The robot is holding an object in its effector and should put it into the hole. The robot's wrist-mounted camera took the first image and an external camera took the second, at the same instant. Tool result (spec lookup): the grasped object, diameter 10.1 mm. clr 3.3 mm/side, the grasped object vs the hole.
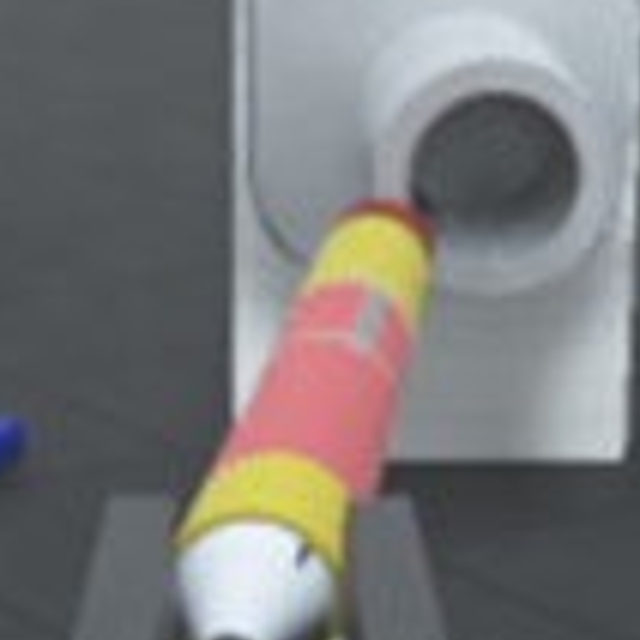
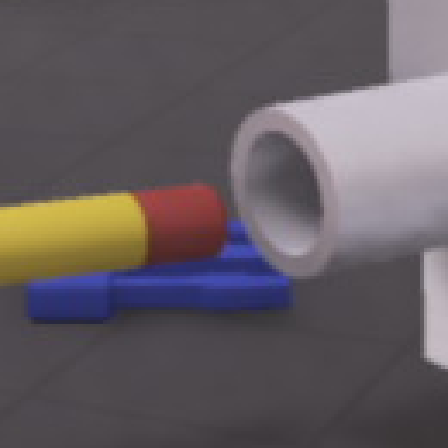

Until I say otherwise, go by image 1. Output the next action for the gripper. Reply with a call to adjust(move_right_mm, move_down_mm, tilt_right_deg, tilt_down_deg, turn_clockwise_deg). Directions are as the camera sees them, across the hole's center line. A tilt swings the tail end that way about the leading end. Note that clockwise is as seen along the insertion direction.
adjust(10.9, -6.1, 6, 2, 0)
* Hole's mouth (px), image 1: [494, 178]
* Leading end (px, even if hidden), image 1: [380, 249]
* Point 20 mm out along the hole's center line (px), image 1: [513, 218]
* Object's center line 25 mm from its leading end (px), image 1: [362, 298]
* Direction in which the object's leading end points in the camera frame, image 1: [0.10, -0.29, 0.95]
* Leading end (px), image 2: [213, 220]
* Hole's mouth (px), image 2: [283, 192]
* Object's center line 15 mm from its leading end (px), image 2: [113, 232]
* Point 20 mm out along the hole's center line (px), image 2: [155, 218]
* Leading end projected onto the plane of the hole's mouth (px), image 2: [235, 215]
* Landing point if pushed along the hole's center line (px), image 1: [379, 242]
